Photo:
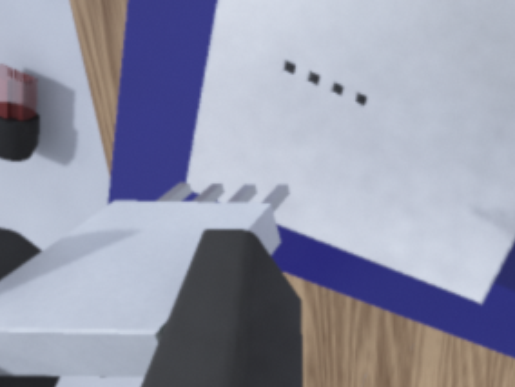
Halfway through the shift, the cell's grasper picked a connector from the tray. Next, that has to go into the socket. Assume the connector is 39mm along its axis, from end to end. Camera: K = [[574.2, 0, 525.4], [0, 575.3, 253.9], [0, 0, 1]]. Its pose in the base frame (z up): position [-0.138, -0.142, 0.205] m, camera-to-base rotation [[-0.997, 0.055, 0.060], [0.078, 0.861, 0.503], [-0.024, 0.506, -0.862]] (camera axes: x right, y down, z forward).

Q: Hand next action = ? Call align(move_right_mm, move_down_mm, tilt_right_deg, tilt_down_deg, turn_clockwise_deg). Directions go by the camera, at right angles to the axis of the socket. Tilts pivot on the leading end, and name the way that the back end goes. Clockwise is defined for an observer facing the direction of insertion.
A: align(2.5, -6.2, -1, -1, 24)
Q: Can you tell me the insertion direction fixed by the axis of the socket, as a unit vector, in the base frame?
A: [0.00, 0.00, -1.00]
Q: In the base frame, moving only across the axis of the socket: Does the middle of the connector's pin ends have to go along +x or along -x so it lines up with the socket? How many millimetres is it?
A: -x, 3 mm
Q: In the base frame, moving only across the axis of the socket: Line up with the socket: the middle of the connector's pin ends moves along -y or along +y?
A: -y
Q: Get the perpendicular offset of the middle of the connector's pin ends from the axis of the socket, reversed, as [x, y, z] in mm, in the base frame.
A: [-3.0, -6.0, 0.0]
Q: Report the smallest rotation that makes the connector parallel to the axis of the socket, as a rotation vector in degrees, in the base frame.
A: [1, 1, 0]
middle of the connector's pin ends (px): [234, 188]
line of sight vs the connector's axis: 36 degrees
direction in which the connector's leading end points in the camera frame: [0.01, -0.52, 0.86]
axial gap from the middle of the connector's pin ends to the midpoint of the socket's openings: 39 mm
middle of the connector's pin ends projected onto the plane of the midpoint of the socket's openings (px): [319, 113]
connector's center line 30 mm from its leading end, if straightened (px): [109, 299]
